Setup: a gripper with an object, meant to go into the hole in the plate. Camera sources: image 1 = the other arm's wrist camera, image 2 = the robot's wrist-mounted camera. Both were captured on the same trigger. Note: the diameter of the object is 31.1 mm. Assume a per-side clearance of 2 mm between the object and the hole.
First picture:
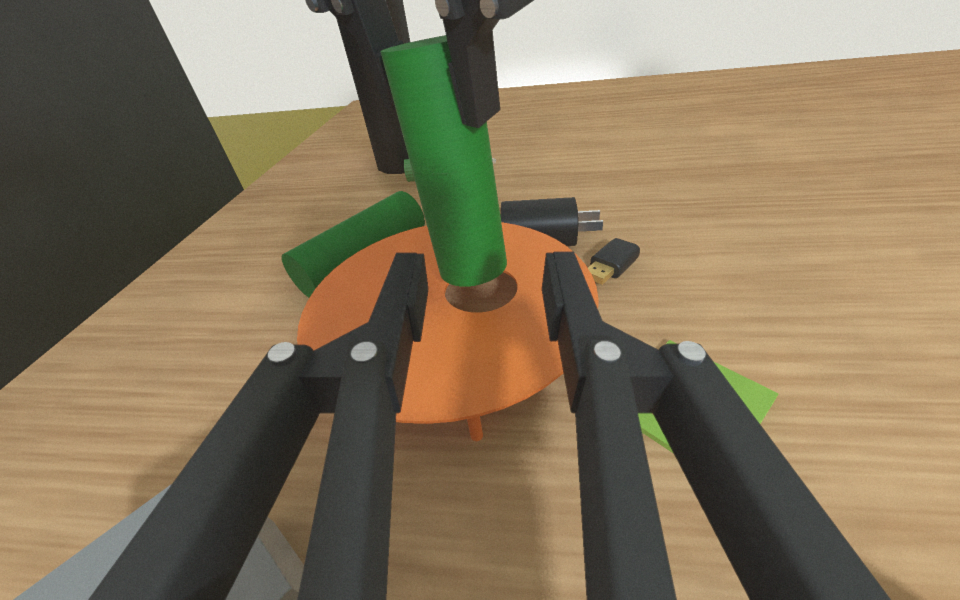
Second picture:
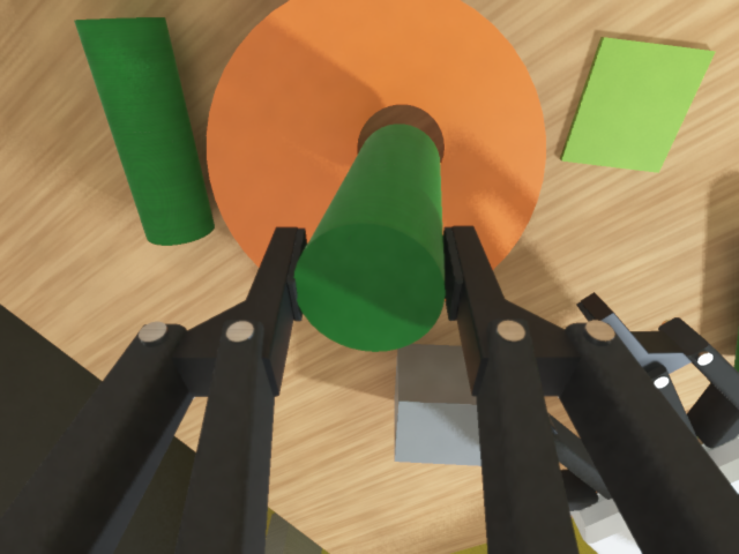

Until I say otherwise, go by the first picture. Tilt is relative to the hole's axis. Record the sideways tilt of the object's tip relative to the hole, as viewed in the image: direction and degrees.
Right, 3.4°

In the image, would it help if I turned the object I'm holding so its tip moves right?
No

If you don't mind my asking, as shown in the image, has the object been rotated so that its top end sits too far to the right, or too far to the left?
Its top end sits 3.4° too far to the left.

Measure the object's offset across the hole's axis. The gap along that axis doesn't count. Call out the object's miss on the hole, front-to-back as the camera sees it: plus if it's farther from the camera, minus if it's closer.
-1.1 mm

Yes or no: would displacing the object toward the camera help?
No

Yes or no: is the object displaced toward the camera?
Yes

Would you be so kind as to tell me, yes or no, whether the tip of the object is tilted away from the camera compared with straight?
No

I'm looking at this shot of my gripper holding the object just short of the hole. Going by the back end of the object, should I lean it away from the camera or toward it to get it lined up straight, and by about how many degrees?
Toward the camera, 3.2°

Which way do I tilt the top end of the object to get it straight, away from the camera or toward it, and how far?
Toward the camera, 3.2 degrees

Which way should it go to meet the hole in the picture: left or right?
Right

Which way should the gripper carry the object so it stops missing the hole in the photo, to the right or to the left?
It should carry it to the right.

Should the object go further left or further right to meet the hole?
right
